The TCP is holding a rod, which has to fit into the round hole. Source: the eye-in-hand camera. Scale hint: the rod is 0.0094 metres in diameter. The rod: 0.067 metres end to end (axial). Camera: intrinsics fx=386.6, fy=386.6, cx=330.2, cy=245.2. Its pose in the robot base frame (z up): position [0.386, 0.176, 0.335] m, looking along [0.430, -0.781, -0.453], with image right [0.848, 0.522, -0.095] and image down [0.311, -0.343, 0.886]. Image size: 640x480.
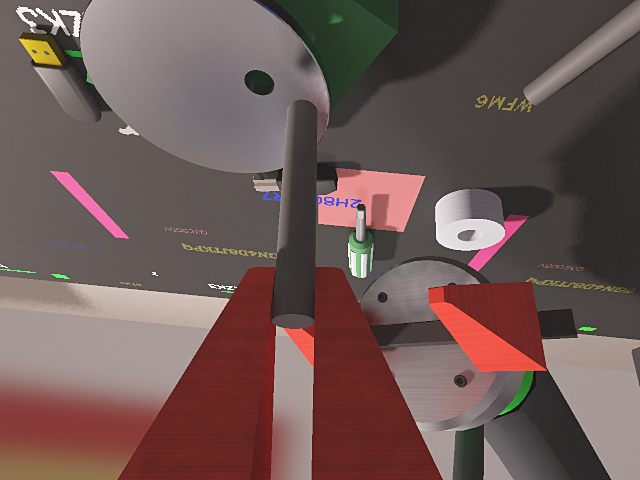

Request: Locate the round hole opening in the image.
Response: x=259, y=83

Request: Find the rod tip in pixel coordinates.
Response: x=302, y=112

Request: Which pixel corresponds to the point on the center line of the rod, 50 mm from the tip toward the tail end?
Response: x=296, y=252

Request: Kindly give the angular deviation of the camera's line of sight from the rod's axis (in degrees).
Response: 40°

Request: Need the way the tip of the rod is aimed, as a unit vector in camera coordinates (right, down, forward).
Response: [-0.01, -0.86, 0.51]

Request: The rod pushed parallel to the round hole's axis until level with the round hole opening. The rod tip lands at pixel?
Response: x=306, y=87

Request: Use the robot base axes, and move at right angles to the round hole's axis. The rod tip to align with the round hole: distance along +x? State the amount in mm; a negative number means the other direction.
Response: -13.3

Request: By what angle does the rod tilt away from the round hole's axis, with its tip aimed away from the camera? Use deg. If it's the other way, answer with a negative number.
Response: 5

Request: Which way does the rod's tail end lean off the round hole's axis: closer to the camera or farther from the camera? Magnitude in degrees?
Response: Closer, 5°

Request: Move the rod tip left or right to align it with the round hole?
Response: Left

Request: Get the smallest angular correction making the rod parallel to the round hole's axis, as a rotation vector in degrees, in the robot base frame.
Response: [6, -3, 0]

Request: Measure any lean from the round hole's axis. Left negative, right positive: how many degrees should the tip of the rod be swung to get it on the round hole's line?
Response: 5°

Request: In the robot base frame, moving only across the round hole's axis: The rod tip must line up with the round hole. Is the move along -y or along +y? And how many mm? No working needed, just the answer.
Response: -y, 7.5 mm

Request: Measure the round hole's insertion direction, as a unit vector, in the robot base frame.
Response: [0.00, 0.00, -1.00]

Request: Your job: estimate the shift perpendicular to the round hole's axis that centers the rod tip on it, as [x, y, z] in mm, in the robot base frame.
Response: [-13.3, -7.5, 0.0]

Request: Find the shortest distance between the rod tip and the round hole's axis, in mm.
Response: 15.3 mm
